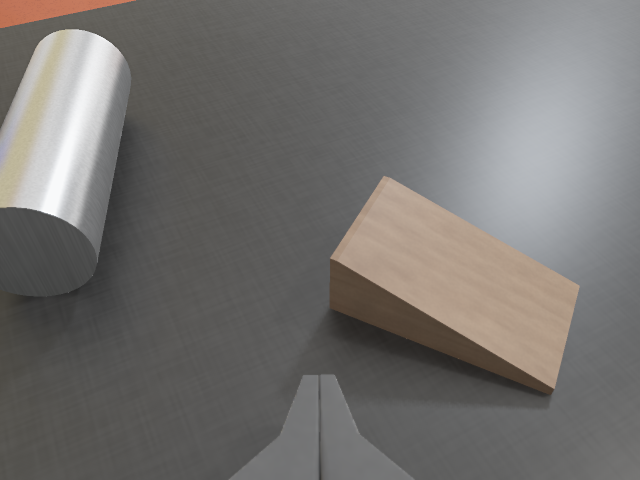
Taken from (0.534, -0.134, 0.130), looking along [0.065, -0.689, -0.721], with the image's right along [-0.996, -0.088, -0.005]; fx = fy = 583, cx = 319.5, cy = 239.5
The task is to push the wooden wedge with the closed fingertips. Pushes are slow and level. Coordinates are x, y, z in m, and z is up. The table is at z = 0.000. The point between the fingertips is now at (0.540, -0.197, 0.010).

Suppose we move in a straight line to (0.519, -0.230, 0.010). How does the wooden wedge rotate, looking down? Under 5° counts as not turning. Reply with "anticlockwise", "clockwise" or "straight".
straight
